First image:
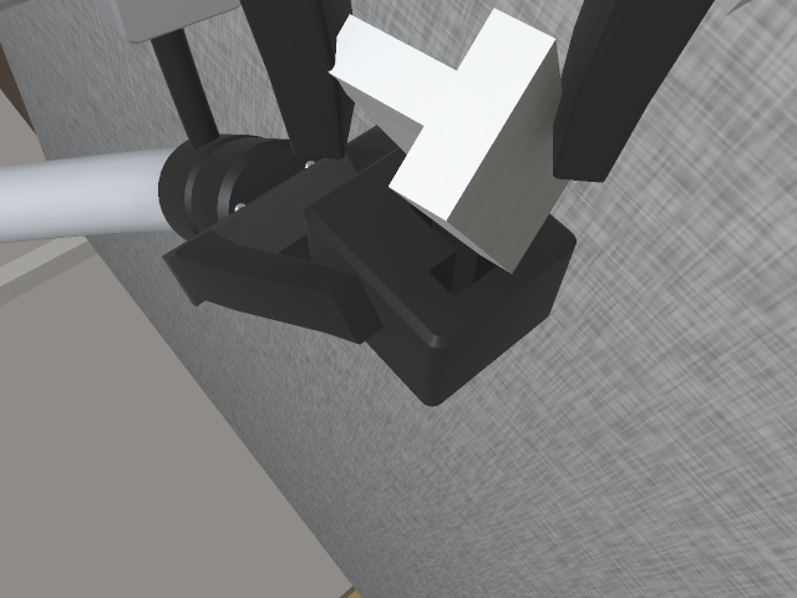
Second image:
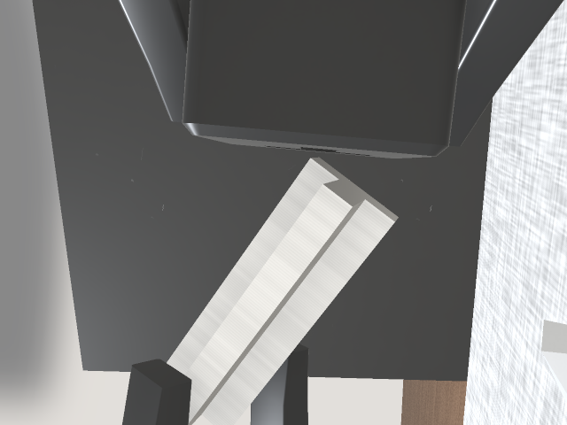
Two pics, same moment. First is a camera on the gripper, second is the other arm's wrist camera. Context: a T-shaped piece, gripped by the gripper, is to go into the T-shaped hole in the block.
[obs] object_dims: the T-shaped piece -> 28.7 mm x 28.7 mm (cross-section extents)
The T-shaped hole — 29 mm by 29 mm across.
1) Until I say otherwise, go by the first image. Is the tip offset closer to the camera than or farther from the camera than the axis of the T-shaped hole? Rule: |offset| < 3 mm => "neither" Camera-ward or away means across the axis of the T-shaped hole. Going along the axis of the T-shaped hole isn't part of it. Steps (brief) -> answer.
The first image: tip at [493, 197], T-shaped hole at [458, 231]
The second image: tip at [349, 190], T-shaped hole at [318, 150]
Let g be the gap along the axis, d the offset away from the first image's camera, and s the offset to the right in the first image
s ≈ 7.7 mm
In the first image it looks 9.7 mm out along the axis: 0.59 g + 0.8 d - 0.03 s = 9.7
In the second image it looks 9.8 mm out along the axis: 1.0 g - 0.02 d + 0.02 s = 9.8
Solving: g = 9.8 mm, d = 5.2 mm
=> farther
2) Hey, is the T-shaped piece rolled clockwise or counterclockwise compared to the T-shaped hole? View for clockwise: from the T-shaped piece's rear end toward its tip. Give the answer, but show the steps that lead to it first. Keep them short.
Across its tip, its midline runs from [464, 245] to [523, 149]
Matched to the T-shaped hole, that would run from [454, 237] to [534, 156]
So it's rolled about 14° counterclockwise
=> counterclockwise
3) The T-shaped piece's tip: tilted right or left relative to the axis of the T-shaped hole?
right
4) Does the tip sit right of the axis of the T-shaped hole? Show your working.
Tip at [493, 197], T-shaped hole at [458, 231]
Gap along the axis ≈ 9.7 mm
Pushed straight in, it lands at [489, 220]
Its miss has a component of 29.1 px right
Scale that way ≈ 3.76 px/mm
Offset = 29.1 / 3.76 = 7.7 mm
=> yes
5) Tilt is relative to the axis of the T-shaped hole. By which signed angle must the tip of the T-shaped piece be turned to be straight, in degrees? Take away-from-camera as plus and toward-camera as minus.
-30°
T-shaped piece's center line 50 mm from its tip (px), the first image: [459, 148]
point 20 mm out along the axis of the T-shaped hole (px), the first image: [464, 182]
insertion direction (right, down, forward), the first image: [-0.01, 0.51, 0.86]
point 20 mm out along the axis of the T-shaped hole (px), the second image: [311, 227]
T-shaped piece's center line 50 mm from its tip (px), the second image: [246, 328]
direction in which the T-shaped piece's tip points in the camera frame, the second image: [0.56, -0.78, -0.28]
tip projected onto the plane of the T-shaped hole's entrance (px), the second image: [352, 153]
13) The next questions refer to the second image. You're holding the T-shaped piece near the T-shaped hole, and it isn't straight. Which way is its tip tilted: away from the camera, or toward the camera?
toward
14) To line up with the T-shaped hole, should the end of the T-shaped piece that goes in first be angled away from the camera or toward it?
away
